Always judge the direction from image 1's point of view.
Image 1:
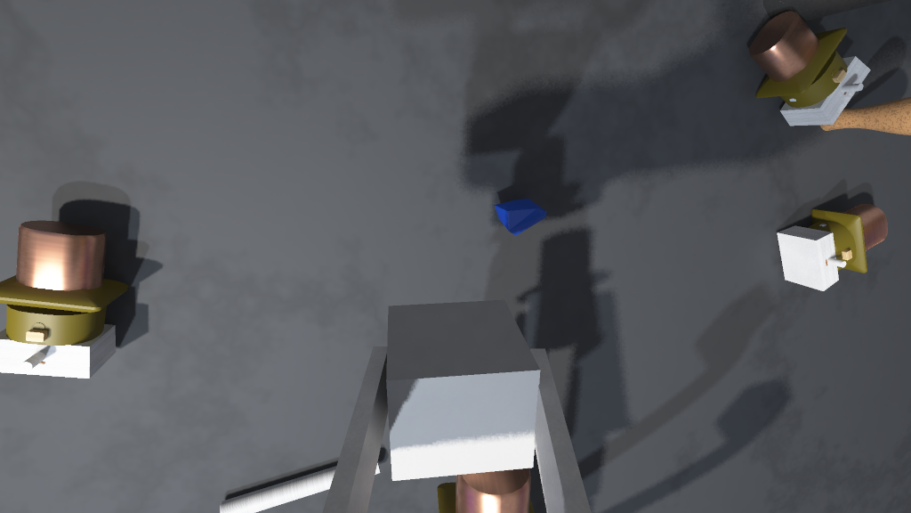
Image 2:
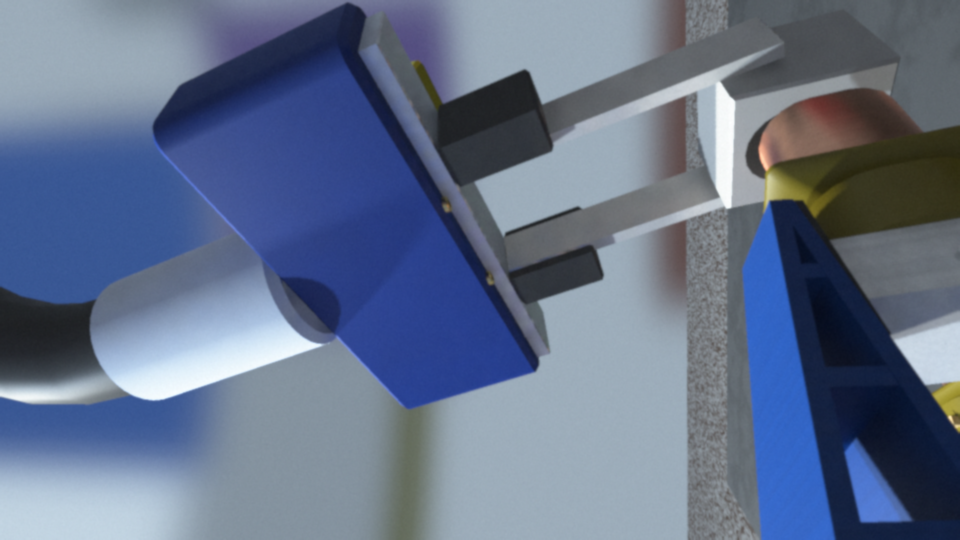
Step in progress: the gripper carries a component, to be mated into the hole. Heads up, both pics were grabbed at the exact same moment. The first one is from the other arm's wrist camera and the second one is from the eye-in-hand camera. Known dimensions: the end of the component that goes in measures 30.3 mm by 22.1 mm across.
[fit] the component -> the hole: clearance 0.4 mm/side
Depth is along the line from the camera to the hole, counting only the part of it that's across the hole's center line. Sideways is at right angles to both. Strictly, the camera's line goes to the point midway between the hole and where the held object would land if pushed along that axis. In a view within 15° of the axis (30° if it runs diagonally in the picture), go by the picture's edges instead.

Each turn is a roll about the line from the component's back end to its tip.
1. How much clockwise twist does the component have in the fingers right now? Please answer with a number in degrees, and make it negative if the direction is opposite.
15
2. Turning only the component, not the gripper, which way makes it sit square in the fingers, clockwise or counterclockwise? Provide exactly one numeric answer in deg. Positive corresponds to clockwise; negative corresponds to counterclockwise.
-15
